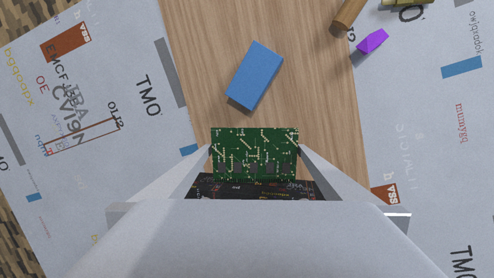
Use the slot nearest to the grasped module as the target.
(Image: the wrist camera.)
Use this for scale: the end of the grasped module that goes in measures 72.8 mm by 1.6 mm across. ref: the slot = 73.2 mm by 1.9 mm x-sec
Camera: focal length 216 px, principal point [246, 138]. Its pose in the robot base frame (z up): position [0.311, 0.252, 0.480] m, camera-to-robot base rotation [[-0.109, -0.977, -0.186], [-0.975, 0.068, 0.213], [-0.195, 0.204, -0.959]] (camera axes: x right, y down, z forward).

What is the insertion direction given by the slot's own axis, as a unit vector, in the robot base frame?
[-0.99, 0.11, 0.00]
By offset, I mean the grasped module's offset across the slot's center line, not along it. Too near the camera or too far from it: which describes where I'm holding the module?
Too near the camera.
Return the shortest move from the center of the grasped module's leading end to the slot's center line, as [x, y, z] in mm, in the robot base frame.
[-0.7, -6.6, -5.6]
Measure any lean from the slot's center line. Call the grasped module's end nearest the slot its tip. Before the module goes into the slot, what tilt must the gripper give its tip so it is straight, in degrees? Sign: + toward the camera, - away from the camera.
+5°
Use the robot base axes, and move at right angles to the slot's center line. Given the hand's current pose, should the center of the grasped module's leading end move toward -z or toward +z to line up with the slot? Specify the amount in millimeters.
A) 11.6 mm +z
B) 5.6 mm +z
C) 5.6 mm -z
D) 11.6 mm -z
C
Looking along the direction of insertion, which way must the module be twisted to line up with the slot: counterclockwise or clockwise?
clockwise
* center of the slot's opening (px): [262, 185]
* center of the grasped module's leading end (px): [254, 182]
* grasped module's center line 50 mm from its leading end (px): [254, 128]
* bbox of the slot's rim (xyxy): [225, 182, 301, 189]
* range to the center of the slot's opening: 20.4 cm
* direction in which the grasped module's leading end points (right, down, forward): [0.01, 0.95, 0.30]
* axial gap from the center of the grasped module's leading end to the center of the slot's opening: 4.9 mm
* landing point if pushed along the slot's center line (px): [254, 187]
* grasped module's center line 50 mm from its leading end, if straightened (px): [254, 127]
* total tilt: 5°
